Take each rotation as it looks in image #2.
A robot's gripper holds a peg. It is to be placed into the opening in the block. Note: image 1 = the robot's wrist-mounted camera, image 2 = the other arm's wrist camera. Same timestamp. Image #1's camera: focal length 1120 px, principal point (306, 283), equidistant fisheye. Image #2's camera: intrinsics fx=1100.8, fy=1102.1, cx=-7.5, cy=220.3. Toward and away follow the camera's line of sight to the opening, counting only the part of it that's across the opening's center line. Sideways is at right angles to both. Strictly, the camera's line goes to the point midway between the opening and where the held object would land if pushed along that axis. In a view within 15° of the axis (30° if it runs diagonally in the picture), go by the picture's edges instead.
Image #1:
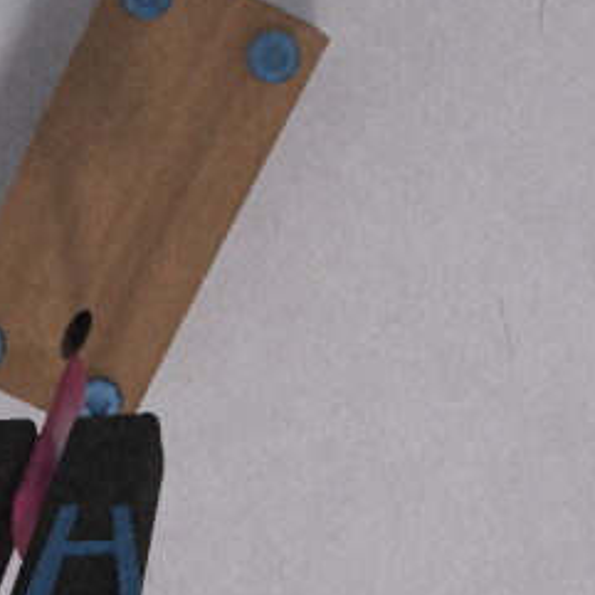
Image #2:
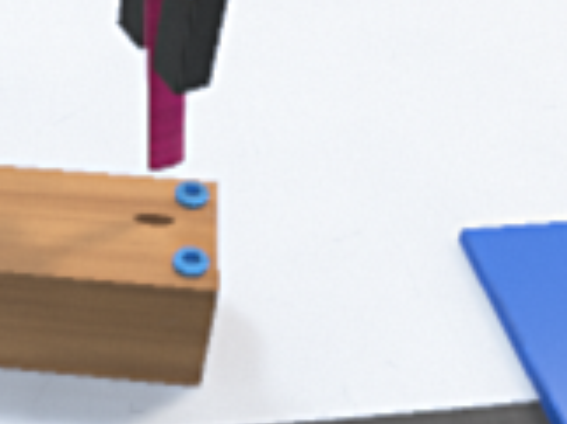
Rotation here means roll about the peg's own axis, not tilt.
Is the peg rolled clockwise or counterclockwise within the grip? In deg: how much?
Clockwise, 4 degrees

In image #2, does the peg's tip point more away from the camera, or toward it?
Away

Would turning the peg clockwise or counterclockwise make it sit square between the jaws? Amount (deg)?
Counterclockwise, 4 degrees
